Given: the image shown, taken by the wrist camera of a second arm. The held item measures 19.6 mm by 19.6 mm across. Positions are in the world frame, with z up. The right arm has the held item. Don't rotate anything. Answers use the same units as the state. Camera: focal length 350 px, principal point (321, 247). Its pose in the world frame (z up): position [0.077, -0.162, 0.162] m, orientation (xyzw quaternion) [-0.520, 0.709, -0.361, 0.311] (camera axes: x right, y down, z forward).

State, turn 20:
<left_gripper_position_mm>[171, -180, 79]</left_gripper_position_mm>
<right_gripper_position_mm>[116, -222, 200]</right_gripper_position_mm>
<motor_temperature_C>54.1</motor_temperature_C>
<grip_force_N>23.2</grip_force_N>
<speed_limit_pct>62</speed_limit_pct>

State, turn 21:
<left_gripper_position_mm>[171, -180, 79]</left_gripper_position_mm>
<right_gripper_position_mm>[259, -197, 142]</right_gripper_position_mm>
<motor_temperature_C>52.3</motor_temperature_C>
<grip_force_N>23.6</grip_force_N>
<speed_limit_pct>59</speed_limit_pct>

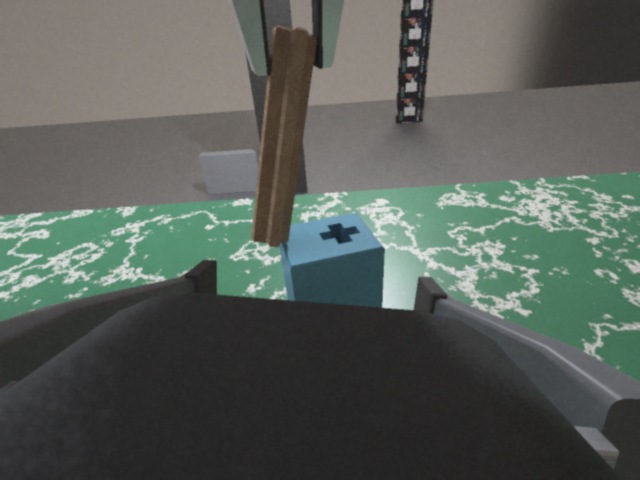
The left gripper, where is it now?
[171, -180, 79]
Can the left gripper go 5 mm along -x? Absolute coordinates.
[166, -180, 79]
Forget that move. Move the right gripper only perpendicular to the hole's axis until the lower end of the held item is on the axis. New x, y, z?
[258, -237, 142]
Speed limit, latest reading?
59%
